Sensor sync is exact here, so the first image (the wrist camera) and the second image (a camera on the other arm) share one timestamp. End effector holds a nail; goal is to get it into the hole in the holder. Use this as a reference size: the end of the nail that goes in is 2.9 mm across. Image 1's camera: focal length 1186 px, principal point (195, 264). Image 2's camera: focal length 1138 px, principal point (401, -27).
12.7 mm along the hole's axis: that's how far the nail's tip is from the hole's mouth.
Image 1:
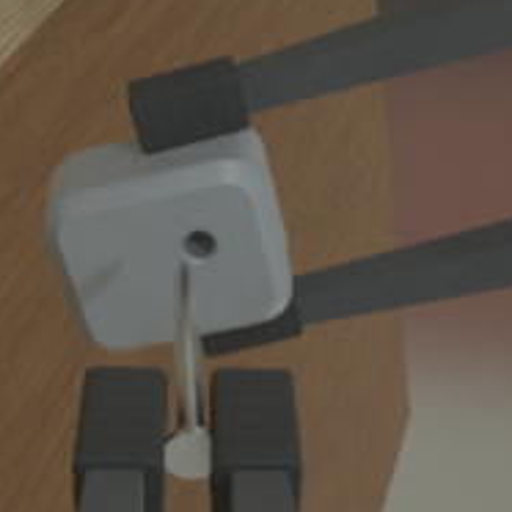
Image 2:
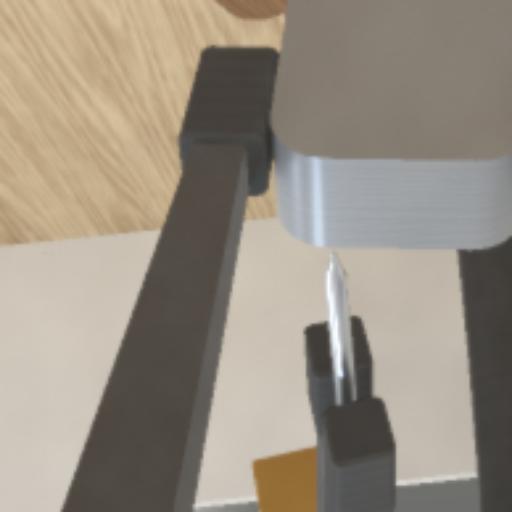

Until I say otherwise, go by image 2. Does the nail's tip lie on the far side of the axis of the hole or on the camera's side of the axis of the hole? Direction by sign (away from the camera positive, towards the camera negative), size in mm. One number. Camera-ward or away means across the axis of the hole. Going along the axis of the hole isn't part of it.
1.0
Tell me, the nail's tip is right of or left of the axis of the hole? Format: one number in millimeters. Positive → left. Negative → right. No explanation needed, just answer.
5.7
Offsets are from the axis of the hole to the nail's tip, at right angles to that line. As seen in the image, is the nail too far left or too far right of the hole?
Too far left
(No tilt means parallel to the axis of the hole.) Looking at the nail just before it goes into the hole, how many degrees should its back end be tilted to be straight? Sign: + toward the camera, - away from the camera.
-1.7°
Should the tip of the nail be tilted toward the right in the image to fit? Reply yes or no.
yes
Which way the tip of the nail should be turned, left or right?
It should be turned to the right.
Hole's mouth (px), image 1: (198, 246)
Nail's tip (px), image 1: (183, 260)
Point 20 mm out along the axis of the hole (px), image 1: (198, 327)
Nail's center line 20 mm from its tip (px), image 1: (187, 355)
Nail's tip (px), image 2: (333, 252)
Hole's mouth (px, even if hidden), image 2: (379, 186)
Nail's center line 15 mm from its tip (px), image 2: (340, 330)
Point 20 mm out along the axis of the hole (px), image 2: (378, 295)
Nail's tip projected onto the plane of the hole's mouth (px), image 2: (330, 181)
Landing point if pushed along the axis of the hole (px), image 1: (184, 213)
